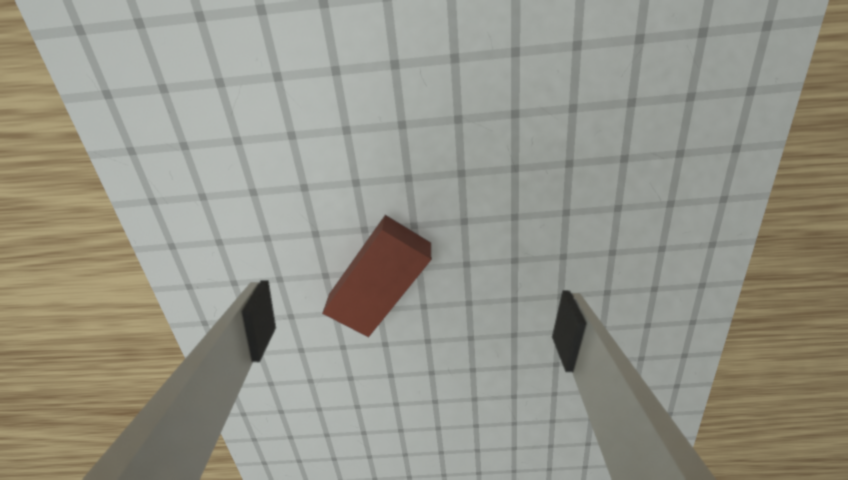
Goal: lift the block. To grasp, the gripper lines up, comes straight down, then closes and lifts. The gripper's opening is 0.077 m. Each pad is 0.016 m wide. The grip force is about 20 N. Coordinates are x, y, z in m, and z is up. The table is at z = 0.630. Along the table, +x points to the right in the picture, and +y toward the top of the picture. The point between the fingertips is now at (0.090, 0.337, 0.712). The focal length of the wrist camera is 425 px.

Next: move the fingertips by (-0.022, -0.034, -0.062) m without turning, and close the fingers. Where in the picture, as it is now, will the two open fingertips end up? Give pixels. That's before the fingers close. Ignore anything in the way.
(281, 281) and (457, 287)

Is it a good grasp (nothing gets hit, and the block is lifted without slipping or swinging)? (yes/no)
no
